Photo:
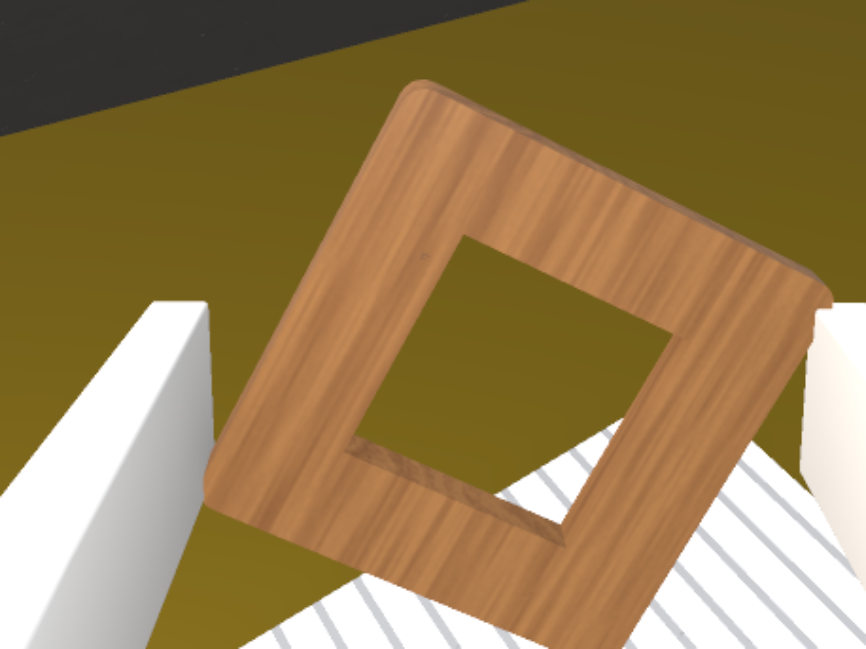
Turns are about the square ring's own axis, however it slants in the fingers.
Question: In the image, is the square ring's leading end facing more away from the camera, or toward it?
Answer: Away
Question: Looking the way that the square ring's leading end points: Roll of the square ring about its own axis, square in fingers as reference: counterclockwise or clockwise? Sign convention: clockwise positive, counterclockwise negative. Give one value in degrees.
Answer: 28
